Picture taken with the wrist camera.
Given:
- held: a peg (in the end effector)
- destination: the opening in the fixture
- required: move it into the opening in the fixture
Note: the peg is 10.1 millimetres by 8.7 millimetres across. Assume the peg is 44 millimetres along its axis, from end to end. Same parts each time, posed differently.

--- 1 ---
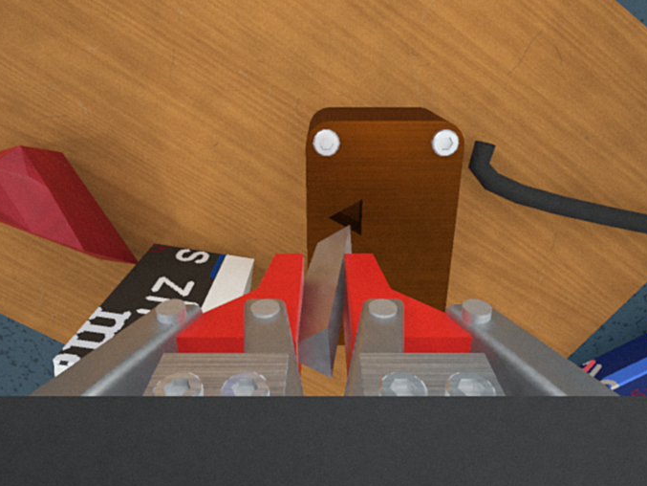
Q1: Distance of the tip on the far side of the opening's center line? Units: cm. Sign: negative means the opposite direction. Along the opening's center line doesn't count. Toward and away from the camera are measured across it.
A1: 0.26
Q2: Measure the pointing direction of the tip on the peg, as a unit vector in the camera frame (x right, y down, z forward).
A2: [0.14, -0.36, 0.92]

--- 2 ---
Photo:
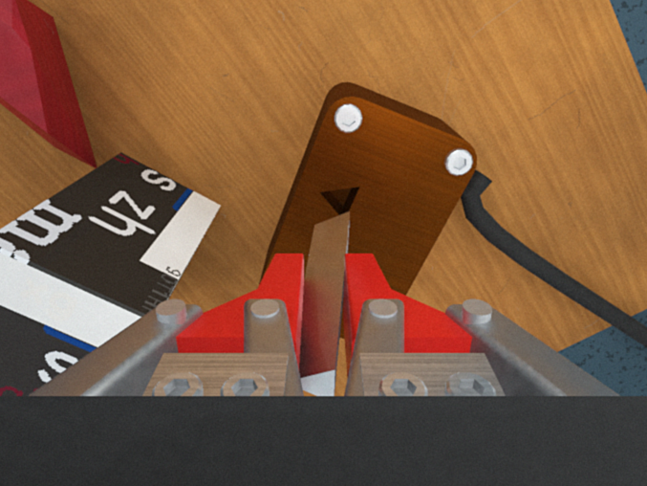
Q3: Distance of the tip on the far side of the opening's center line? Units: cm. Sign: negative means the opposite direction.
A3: 0.31
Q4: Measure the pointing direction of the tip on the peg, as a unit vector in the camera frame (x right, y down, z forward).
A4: [0.10, -0.60, 0.79]

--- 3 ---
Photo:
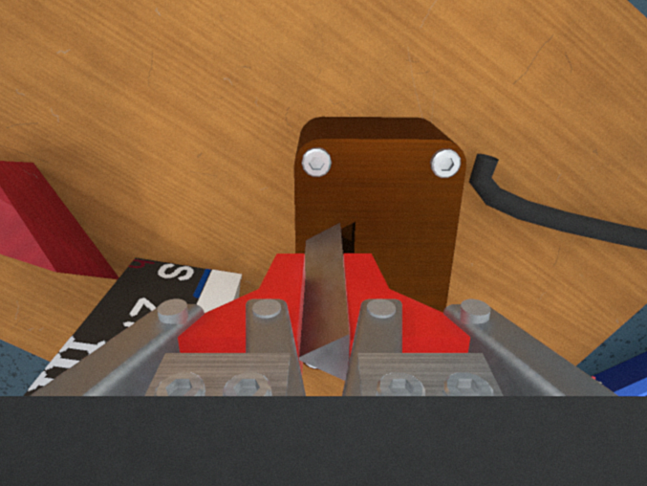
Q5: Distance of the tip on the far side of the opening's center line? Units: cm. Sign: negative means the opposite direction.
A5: -0.04
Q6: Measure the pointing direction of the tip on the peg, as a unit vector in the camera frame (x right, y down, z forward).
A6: [0.00, -0.40, 0.92]

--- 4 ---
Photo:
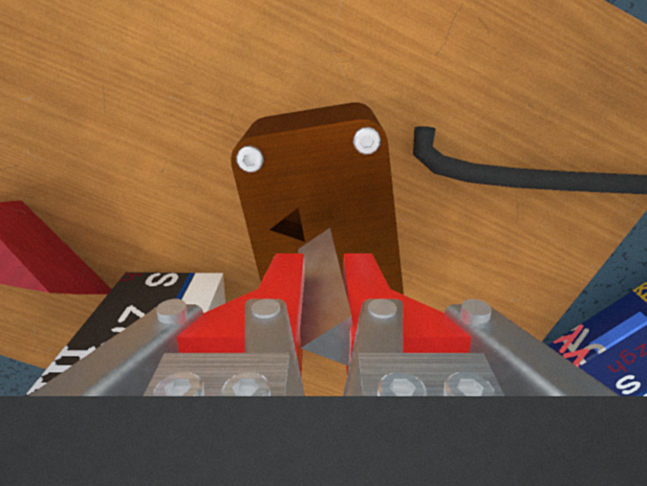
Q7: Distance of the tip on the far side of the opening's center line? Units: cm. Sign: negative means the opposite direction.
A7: 0.03
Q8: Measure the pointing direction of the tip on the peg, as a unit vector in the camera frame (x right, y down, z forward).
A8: [-0.07, -0.30, 0.95]

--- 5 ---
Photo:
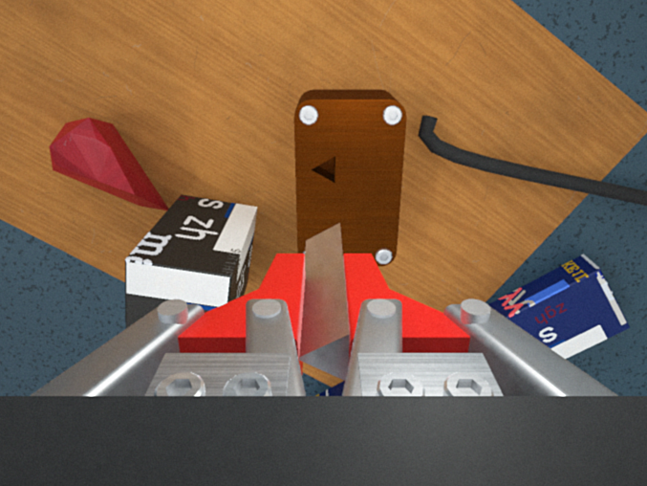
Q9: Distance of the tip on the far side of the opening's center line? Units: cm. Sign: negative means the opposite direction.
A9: 0.00
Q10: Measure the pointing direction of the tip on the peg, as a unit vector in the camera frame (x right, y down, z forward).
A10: [0.00, -0.40, 0.92]

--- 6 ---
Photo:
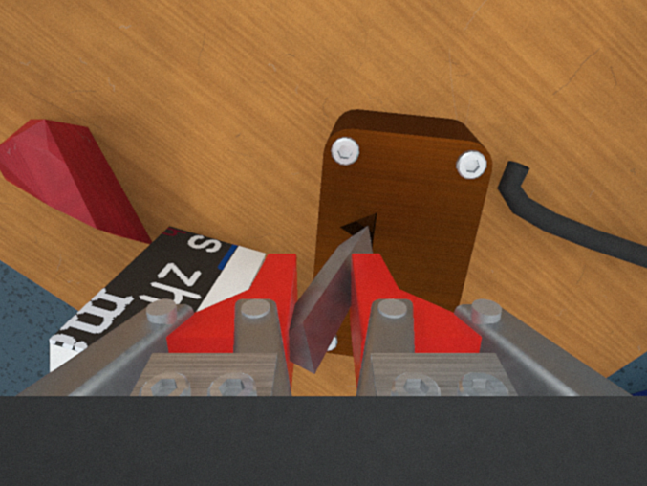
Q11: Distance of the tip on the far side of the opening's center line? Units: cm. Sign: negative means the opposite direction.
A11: 0.16
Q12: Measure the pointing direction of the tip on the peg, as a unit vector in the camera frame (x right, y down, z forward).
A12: [0.33, -0.34, 0.88]

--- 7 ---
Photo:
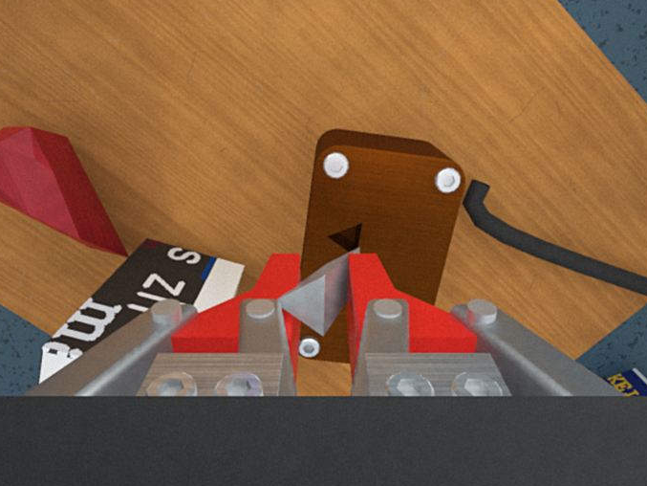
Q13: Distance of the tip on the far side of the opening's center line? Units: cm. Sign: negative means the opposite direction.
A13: 0.20
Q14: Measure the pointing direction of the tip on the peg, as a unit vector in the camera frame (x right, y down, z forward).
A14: [0.21, -0.04, 0.98]

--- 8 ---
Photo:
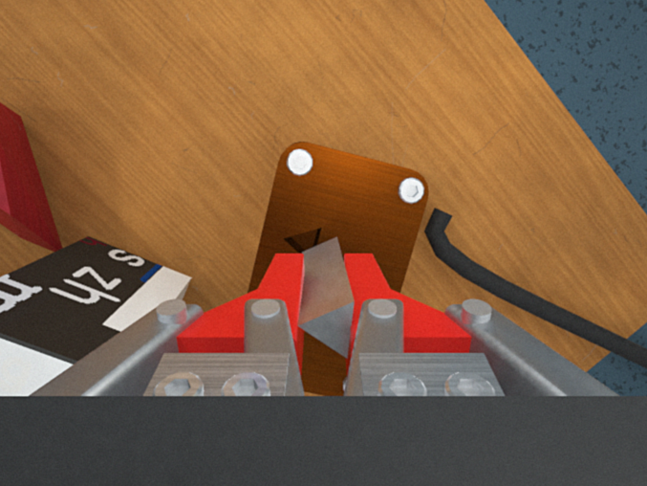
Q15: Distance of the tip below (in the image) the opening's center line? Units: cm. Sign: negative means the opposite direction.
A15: 0.16
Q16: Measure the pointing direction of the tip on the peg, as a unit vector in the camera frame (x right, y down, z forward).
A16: [-0.03, -0.19, 0.98]
